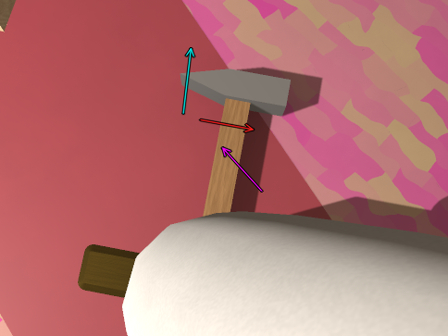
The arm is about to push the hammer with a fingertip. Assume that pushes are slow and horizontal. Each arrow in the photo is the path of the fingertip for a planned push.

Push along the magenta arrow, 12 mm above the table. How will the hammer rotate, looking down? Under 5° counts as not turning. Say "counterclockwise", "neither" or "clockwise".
clockwise
